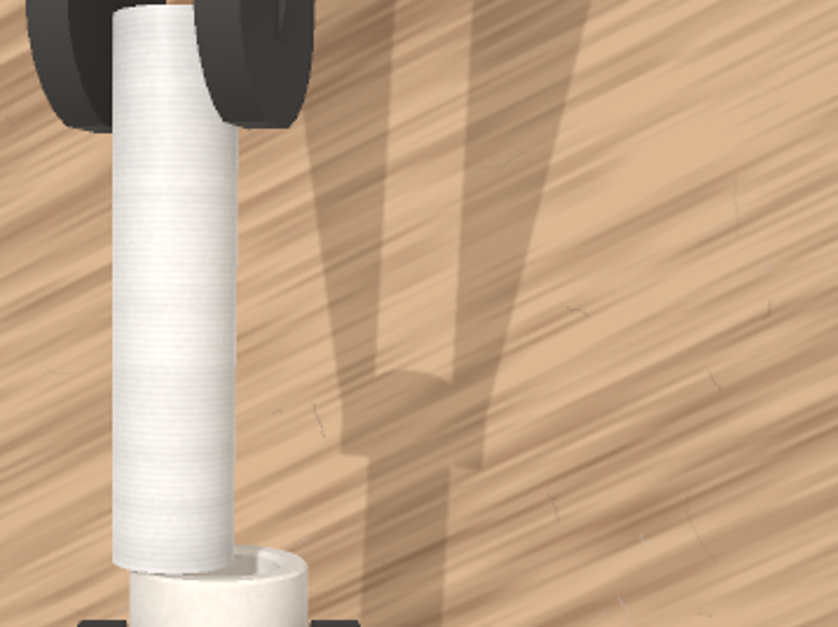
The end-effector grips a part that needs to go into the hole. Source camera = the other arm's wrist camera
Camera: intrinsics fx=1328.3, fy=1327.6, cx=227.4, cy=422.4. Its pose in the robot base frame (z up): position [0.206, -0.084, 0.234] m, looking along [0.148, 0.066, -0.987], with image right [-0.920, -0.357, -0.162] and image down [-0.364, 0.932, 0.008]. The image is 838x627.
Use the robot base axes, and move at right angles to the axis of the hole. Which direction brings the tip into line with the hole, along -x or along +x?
-x

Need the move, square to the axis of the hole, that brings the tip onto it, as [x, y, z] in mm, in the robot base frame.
[-4.3, -1.7, -1.0]

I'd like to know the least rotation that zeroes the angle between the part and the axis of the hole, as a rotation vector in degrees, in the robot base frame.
[0, 0, 1]

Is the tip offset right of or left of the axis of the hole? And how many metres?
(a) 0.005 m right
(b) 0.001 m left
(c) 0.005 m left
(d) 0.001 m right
c

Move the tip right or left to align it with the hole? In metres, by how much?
0.005 m right

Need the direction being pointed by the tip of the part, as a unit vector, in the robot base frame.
[-0.33, 0.94, -0.11]

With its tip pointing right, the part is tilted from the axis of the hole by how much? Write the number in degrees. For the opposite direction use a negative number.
-0.7

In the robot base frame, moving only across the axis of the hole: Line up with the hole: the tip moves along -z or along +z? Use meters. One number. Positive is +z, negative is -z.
-0.001

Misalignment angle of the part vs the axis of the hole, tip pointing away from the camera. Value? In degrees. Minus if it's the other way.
0.2

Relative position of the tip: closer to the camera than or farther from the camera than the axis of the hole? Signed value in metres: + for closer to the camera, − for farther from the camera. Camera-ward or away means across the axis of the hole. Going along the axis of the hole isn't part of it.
0.000

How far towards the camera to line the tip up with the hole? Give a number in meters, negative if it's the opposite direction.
0.000

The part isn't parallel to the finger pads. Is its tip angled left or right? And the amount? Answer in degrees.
0.0°
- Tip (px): (172, 559)
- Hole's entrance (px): (218, 561)
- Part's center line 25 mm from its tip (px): (174, 320)
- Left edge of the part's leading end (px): (112, 559)
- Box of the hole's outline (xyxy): [156, 548, 280, 575]
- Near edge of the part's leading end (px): (171, 573)
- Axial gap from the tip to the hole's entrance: 0.000 m
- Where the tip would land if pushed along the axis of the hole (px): (173, 562)
